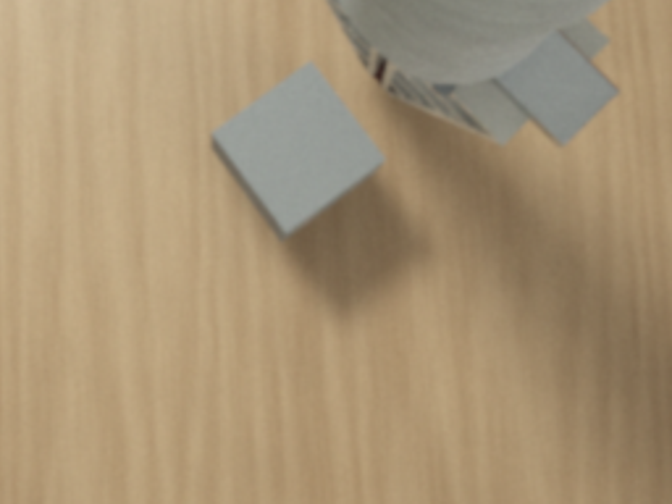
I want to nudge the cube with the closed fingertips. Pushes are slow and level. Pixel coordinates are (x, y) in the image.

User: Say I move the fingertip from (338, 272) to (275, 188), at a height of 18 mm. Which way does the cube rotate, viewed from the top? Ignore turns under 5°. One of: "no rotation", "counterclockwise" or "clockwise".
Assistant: clockwise
